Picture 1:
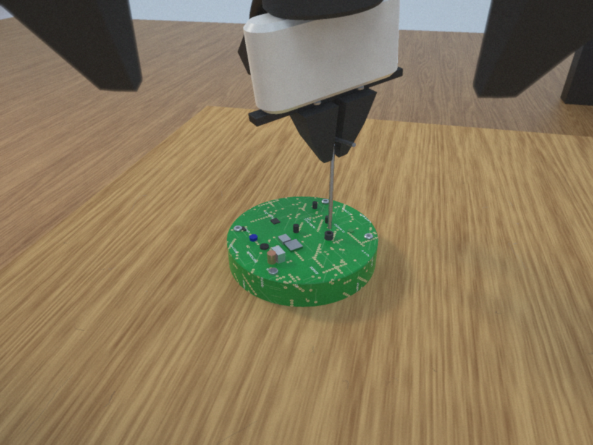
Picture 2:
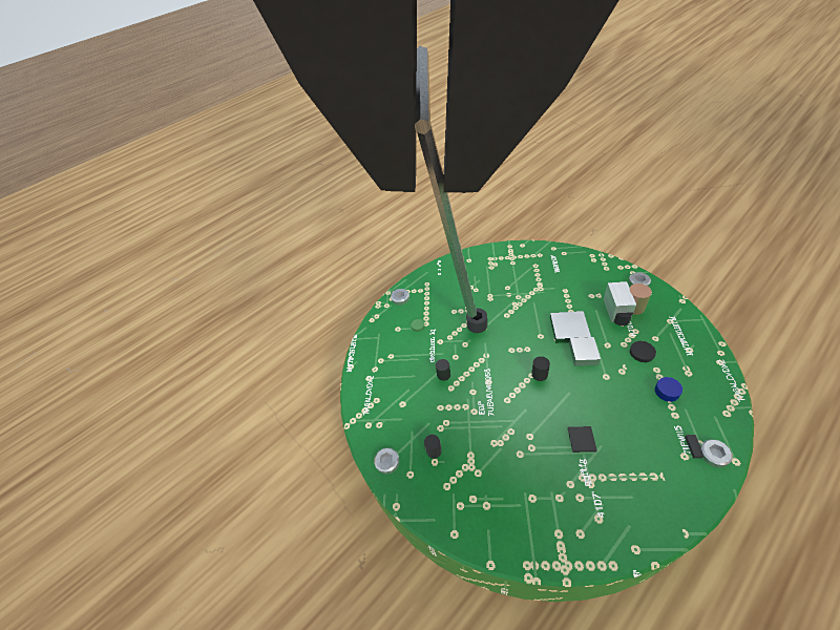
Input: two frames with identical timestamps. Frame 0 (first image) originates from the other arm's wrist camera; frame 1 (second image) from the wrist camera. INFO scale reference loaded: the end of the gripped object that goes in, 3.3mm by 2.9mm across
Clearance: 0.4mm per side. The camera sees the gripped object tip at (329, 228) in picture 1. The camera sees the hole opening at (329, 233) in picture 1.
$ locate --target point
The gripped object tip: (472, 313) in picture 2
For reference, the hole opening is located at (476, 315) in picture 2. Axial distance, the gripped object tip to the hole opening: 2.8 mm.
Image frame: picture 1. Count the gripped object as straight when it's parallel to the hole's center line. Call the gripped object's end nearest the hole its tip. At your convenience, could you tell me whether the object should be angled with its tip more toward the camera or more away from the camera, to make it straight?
Away
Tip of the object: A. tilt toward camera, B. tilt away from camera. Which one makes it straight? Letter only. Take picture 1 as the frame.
B
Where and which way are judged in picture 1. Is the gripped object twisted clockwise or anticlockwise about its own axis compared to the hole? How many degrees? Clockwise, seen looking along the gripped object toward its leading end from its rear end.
Can't tell exactly from this view: somewhere between 23° clockwise and 7° anticlockwise. A closer look or another angle would help.
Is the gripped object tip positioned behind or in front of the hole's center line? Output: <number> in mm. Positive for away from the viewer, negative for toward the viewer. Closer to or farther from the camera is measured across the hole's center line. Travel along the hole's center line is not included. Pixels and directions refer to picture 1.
+2.0
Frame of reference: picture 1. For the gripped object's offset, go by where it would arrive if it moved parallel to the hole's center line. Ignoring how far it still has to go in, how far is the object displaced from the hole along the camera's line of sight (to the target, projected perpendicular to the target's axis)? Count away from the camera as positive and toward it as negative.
+2.0 mm
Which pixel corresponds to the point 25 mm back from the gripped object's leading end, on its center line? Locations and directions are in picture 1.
(330, 198)
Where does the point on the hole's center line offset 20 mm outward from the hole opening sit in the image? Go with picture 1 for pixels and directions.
(329, 211)
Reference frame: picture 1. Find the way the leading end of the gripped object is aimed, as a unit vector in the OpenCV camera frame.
[-0.01, 0.93, 0.38]
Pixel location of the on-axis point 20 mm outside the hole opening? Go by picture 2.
(475, 271)
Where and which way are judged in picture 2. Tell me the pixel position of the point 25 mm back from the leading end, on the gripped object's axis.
(460, 267)
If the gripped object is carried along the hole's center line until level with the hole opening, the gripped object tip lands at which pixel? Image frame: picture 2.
(472, 319)
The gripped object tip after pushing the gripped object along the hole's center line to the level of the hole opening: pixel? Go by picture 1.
(329, 231)
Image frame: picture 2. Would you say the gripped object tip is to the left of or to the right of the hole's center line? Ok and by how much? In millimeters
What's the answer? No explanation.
1.4 mm left
